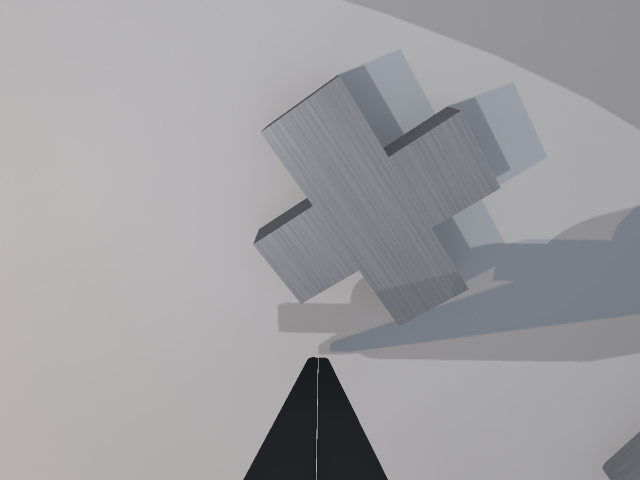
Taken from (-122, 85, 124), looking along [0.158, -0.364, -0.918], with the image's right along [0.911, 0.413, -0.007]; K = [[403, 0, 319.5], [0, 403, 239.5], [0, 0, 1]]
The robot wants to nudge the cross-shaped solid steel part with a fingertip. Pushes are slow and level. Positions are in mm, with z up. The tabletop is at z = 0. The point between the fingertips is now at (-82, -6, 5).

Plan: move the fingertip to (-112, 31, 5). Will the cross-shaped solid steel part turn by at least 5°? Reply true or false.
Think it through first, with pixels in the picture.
The push goes from (318, 361) to (281, 247).
In the picture, it goes mostly up.
The center of mass is at (370, 210).
The push's line passes left of the center of mass.
Pushing up, left of the center of mass, turns it clockwise.
Answer: true
